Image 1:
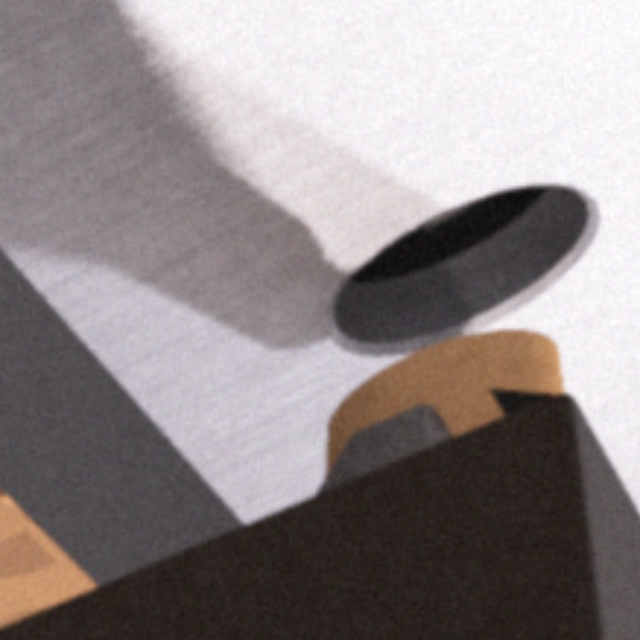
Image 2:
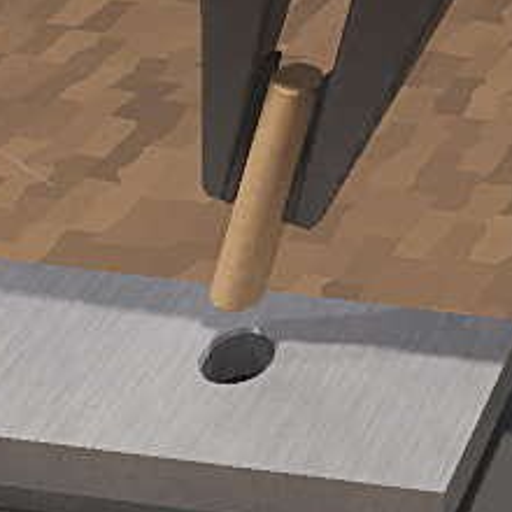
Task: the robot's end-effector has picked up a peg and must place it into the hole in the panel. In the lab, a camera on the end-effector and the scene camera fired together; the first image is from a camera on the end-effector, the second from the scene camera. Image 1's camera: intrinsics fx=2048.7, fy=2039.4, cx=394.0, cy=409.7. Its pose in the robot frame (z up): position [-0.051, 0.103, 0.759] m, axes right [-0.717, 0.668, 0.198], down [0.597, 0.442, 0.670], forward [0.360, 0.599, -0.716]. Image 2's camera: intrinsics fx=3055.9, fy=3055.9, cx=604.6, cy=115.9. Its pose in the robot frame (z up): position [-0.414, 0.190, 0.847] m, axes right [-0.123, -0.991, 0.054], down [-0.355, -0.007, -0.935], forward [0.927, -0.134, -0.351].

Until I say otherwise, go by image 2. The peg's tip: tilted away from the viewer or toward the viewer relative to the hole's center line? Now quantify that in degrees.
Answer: Toward, 2.4 degrees

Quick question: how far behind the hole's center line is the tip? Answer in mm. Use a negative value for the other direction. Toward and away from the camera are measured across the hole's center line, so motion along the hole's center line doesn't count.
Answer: 4.4

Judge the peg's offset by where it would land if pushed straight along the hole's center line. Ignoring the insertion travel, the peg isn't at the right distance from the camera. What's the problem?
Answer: It's too far from the camera.

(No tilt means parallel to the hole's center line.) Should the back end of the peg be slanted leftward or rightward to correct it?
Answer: It should be slanted leftward.

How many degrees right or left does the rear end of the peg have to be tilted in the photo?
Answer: 14.3° left.
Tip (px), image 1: (442, 390)
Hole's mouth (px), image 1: (462, 271)
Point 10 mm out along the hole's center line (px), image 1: (498, 370)
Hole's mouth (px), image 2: (238, 355)
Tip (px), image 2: (236, 294)
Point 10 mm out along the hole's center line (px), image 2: (239, 291)
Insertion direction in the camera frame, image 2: [-0.05, 0.93, 0.35]
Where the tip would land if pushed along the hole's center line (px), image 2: (236, 342)
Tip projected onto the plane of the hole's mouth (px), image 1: (417, 315)
